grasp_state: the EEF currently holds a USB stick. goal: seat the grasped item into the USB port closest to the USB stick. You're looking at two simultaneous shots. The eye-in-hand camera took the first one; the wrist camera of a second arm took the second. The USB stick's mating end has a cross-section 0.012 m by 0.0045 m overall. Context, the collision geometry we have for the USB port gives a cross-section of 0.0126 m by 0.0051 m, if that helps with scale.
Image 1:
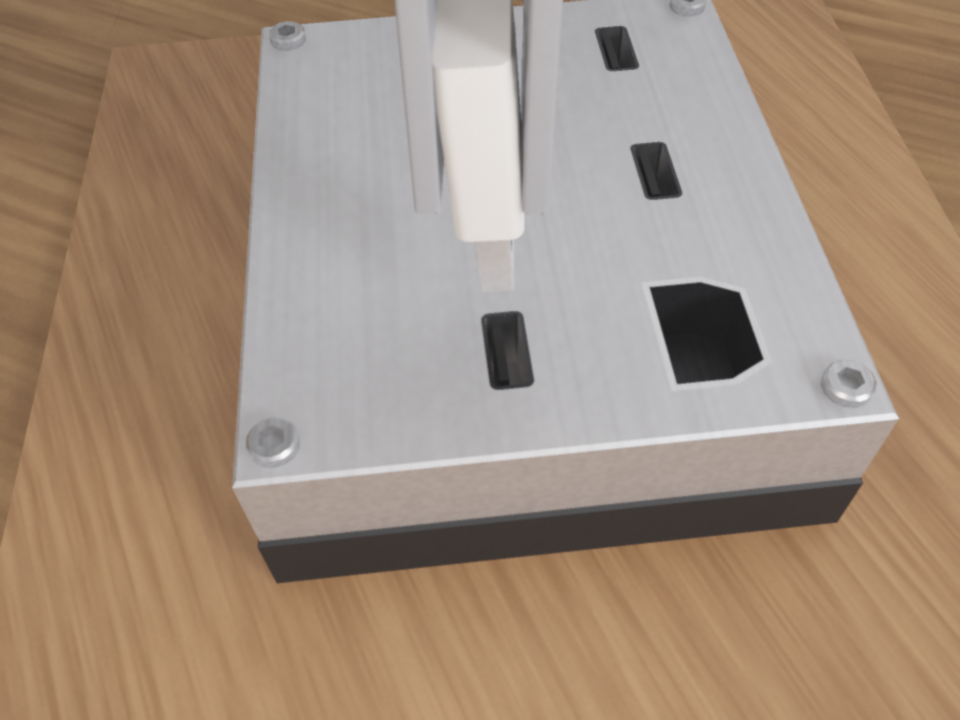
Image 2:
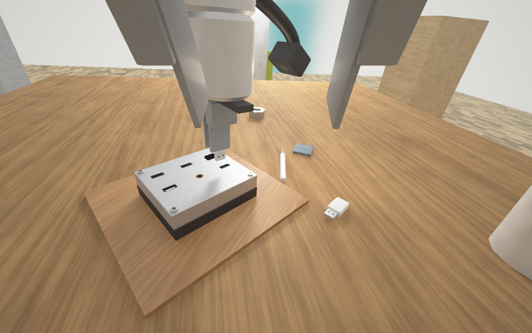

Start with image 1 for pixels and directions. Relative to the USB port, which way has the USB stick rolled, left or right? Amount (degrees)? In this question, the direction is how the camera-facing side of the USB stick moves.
Left, 7°

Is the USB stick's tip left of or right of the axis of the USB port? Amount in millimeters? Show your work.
Bottom at (497, 259), USB port at (506, 349)
Gap along the axis ≈ 12.0 mm
Pushed straight in, it lands at (498, 314)
Its miss has a component of 8.2 px left
Scale that way ≈ 6.87 px/mm
Offset = 8.2 / 6.87 = 1.2 mm
Answer: Left, 1.2 mm

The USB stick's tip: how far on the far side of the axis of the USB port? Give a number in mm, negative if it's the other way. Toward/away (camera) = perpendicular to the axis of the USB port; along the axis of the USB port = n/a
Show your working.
Image 1: bottom at (497, 259), USB port at (506, 349)
Image 2: bottom at (220, 159), USB port at (224, 166)
Let g be the gap along the axis, d the offset away from image 1's camera, and s the offset to the right in image 1
s ≈ -1.2 mm
In image 1 it looks 12.3 mm out along the axis: 0.6 g + 0.8 d + 0.01 s = 12.3
In image 2 it looks 7.9 mm out along the axis: 0.85 g - 0.25 d + 0.47 s = 7.9
Solving: g = 11.9 mm, d = 6.5 mm
Answer: 6.5
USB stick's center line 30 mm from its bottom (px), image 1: (478, 73)
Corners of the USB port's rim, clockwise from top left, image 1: (484, 317), (518, 313), (530, 383), (494, 387)
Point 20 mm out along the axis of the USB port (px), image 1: (506, 253)
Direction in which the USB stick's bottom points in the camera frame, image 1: [0.09, 0.59, 0.80]
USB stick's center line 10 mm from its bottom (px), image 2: (220, 151)
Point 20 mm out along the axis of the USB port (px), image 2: (224, 151)
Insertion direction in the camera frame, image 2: [-0.07, 0.85, 0.53]
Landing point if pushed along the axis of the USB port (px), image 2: (220, 168)
